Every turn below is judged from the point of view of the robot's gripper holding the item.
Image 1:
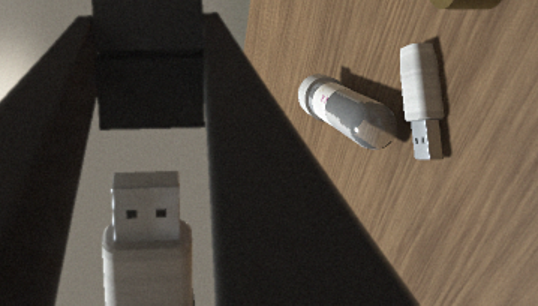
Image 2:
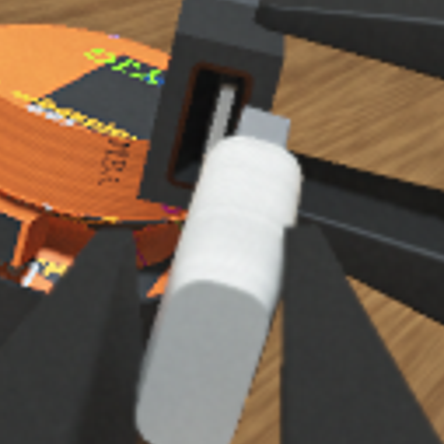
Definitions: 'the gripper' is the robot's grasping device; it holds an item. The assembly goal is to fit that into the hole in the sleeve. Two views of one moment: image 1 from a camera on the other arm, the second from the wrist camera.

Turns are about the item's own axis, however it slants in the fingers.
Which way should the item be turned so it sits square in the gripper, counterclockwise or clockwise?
Counterclockwise
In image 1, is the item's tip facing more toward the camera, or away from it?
Toward
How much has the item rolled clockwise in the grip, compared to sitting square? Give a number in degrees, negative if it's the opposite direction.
18
